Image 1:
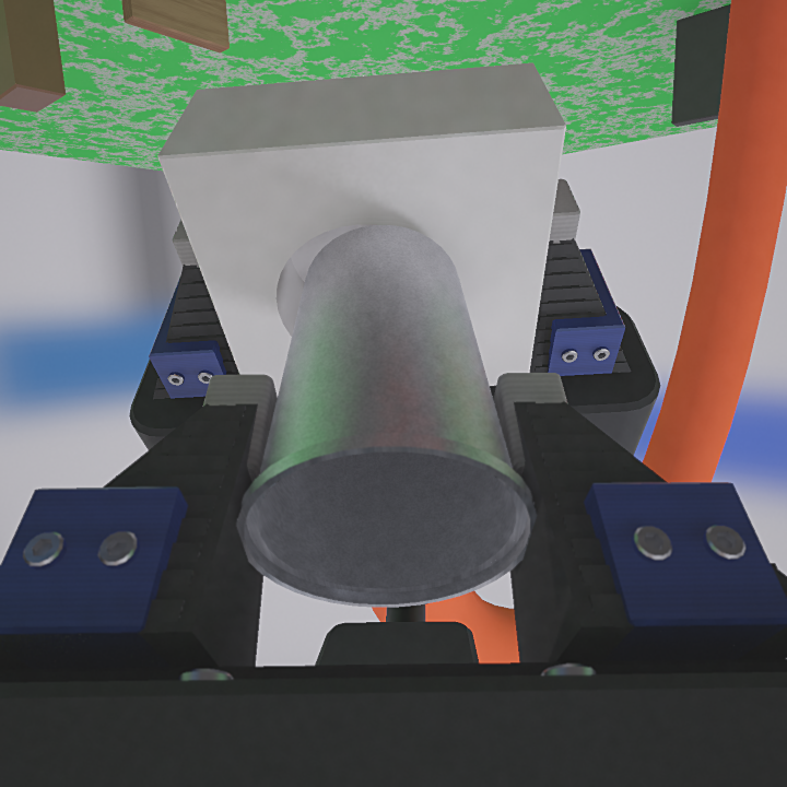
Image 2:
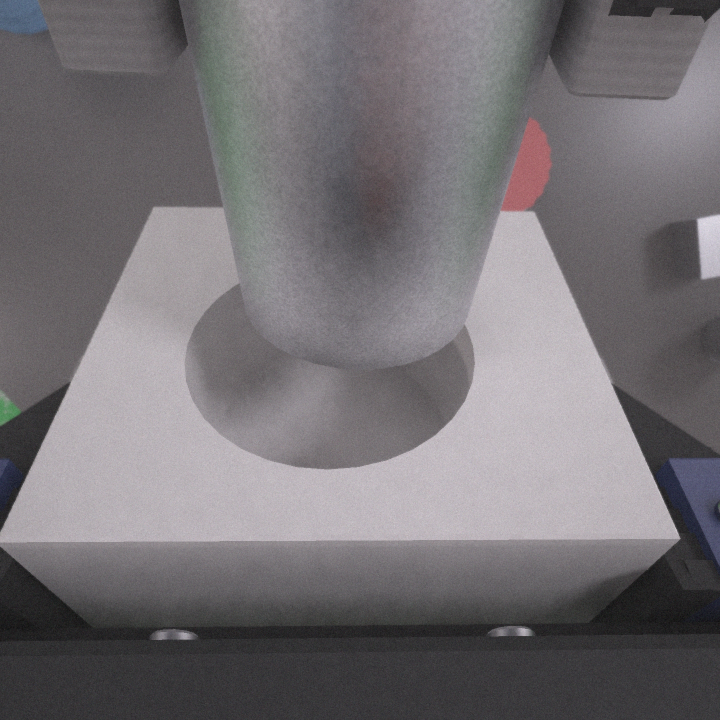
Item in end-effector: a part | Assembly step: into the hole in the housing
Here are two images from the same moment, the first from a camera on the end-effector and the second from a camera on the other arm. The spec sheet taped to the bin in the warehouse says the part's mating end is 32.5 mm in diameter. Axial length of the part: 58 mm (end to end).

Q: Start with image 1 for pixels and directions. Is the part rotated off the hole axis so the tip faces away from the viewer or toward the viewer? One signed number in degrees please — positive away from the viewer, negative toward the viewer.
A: +2
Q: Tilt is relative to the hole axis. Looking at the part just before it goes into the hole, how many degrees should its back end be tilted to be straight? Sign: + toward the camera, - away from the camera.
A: -2°
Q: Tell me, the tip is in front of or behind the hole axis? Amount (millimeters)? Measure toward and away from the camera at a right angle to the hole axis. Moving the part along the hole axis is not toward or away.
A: In front, 6.7 mm
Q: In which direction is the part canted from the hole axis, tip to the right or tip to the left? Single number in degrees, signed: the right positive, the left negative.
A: -1
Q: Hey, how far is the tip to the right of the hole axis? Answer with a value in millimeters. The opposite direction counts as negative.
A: +3.0
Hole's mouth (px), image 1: (368, 306)
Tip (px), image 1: (382, 295)
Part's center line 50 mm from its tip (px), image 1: (387, 493)
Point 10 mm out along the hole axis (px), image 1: (367, 335)
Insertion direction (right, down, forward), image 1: [-0.01, -0.73, 0.68]
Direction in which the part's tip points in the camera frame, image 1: [-0.03, -0.71, 0.71]
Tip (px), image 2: (357, 289)
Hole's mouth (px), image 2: (331, 344)
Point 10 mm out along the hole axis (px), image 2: (330, 290)
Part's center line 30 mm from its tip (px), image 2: (367, 57)
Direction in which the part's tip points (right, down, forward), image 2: [-0.04, 0.71, 0.71]
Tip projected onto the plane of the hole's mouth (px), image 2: (356, 314)
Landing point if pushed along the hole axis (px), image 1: (382, 281)
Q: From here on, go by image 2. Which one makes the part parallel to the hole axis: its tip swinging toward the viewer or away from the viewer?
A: Away
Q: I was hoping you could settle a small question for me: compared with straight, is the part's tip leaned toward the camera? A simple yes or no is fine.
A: Yes
